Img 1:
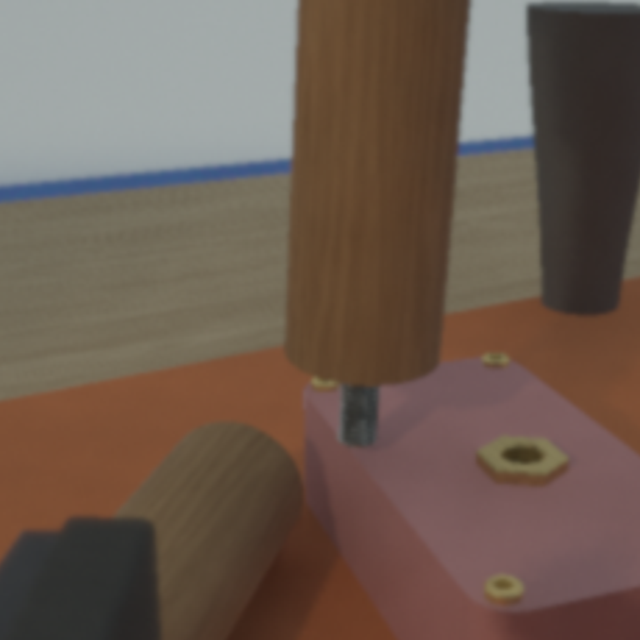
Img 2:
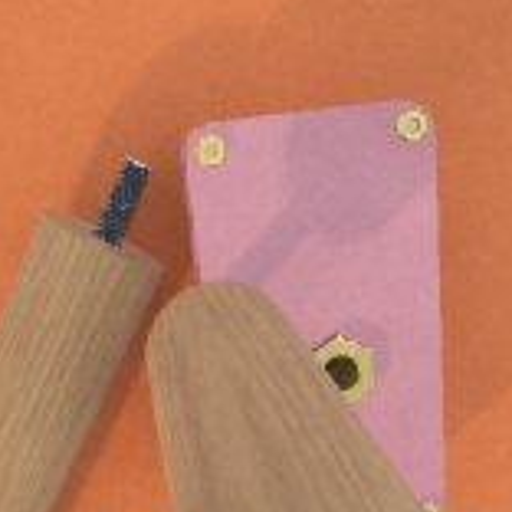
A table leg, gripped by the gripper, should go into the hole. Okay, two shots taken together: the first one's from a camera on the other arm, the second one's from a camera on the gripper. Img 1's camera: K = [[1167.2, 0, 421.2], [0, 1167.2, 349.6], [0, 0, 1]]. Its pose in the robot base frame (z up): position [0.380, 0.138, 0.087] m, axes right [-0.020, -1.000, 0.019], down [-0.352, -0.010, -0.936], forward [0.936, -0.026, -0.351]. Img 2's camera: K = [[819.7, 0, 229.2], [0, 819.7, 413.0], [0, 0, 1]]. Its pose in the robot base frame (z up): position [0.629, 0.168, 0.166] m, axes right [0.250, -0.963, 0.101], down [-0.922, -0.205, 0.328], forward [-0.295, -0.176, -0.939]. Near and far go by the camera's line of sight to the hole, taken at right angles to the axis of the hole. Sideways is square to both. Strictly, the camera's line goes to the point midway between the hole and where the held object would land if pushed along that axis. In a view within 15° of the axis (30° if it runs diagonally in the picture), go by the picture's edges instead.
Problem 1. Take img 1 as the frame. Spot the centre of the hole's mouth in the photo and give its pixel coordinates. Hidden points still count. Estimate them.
(522, 453)
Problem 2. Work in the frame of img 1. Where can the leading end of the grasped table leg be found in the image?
(357, 439)
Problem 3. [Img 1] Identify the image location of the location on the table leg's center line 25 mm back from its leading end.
(364, 324)
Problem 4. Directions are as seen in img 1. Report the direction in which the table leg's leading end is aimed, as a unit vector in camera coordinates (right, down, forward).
[-0.08, 0.91, 0.40]
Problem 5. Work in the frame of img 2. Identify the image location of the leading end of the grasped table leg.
(209, 326)
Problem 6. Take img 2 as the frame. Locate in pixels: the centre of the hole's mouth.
(341, 374)
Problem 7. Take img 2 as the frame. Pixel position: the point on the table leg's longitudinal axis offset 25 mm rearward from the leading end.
(225, 363)
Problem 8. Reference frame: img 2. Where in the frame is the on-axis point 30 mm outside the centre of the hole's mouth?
(376, 417)
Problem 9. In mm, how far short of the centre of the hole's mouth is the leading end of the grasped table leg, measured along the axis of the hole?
0.7 mm
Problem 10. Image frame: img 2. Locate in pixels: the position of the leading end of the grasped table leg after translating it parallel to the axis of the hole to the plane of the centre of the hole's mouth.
(209, 325)
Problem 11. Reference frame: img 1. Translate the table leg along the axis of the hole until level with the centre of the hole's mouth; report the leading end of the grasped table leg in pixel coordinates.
(357, 442)
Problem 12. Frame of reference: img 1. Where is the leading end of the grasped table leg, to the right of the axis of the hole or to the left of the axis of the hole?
left
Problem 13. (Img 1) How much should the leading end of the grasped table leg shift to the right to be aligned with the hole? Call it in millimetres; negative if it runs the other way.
32.8
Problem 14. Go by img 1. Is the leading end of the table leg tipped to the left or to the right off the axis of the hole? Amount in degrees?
3° left
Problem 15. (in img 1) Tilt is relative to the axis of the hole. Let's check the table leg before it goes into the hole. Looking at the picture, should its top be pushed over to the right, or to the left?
Left
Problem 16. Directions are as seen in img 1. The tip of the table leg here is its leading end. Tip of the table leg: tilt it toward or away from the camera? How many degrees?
Toward, 3°
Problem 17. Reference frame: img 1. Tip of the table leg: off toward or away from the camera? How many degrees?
Away, 3°
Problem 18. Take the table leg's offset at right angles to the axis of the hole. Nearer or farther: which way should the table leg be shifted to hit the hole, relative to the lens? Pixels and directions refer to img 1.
Nearer
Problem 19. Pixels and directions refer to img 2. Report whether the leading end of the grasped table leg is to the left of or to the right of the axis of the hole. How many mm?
19.7 mm left
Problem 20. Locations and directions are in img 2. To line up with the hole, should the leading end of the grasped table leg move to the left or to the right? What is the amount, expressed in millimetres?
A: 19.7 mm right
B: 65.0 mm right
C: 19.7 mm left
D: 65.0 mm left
A
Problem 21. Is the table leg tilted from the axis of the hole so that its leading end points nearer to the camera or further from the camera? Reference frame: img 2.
nearer
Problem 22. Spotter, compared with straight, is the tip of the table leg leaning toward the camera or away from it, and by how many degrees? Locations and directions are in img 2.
Toward the camera, 4°
